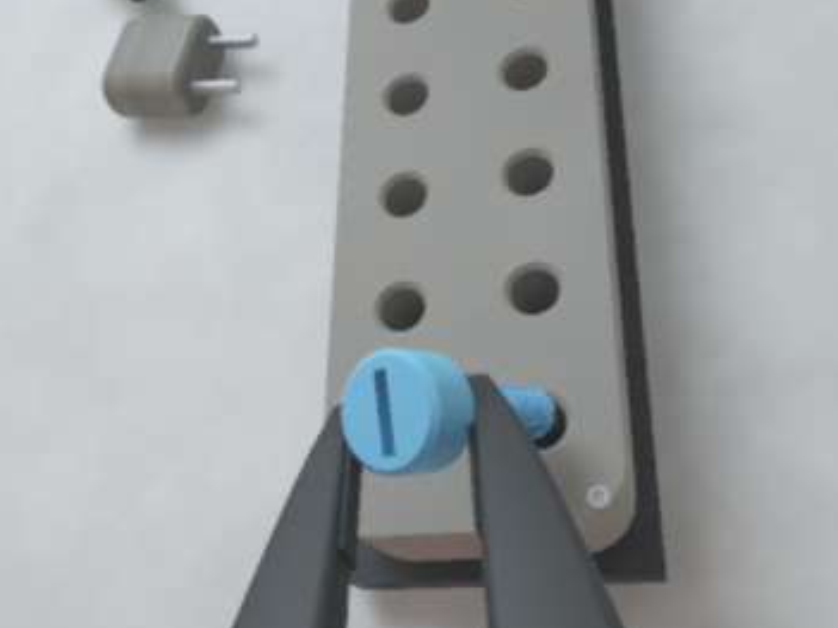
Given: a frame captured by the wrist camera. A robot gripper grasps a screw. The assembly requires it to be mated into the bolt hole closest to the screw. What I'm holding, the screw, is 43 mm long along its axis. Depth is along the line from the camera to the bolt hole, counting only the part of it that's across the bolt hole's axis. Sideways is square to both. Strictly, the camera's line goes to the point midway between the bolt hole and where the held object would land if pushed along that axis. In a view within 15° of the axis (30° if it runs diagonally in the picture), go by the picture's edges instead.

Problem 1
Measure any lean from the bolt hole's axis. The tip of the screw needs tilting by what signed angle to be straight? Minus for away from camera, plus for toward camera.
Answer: +7°

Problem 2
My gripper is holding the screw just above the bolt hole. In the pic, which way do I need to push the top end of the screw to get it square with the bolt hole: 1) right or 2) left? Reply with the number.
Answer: 1

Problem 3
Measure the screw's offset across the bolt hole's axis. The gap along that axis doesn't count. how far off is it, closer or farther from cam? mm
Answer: closer, 0.8 mm

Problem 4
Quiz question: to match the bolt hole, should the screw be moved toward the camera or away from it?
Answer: Away from it
